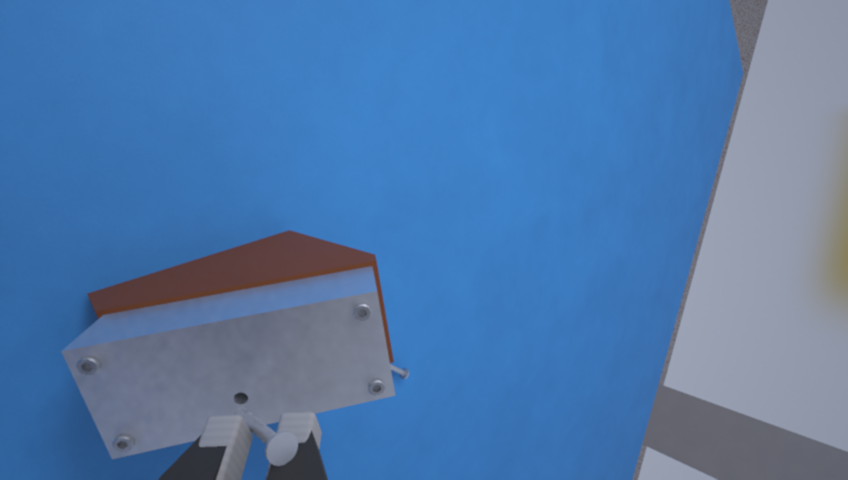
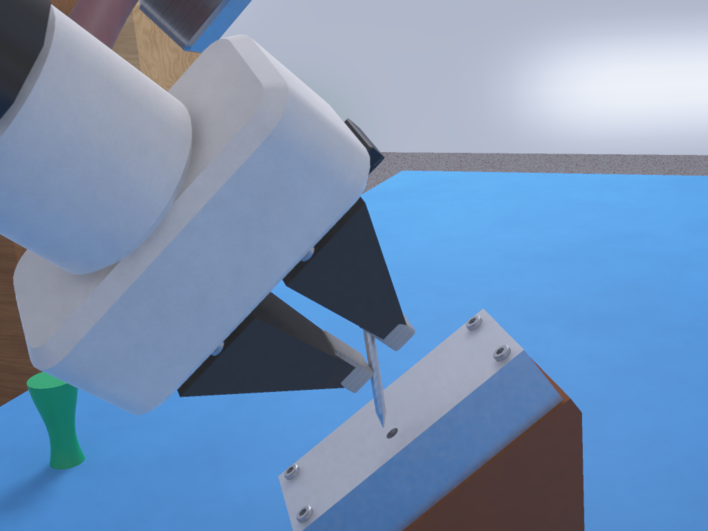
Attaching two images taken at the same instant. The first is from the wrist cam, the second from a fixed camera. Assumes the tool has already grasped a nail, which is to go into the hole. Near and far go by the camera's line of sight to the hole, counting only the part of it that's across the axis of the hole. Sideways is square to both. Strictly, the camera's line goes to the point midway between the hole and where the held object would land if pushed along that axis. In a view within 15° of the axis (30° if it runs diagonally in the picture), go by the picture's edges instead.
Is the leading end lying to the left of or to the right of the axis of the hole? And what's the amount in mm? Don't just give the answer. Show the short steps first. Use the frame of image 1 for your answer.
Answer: Leading end at x=236, y=409, hole at x=240, y=398
Gap along the axis ≈ 3.8 mm
Pushed straight in, it lands at x=238, y=400
Its miss has a component of 1.0 px left
Scale that way ≈ 3.41 px/mm
Offset = 1.0 / 3.41 = 0.3 mm
Final answer: 0.3 mm left

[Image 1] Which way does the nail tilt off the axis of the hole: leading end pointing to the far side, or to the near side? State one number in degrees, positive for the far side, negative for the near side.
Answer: 30

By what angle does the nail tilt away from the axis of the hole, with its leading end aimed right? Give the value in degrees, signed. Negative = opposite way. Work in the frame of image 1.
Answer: -18

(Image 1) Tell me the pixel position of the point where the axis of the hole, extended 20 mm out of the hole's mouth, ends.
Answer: x=223, y=447

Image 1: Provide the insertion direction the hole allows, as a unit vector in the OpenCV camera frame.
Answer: [-0.18, -0.30, 0.94]

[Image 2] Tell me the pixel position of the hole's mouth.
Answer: x=392, y=433

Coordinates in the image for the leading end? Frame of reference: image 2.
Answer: x=383, y=427

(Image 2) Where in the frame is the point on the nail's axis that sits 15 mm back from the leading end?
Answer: x=375, y=378

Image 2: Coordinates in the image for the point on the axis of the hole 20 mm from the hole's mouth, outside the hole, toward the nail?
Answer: x=352, y=388

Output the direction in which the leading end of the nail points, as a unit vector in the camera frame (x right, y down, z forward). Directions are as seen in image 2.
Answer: [0.15, 0.99, 0.05]

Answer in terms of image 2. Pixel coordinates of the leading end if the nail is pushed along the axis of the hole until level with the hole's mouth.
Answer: x=390, y=435

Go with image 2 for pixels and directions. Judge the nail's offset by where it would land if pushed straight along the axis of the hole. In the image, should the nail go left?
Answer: No

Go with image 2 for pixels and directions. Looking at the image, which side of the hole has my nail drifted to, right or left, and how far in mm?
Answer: Left, 0.8 mm
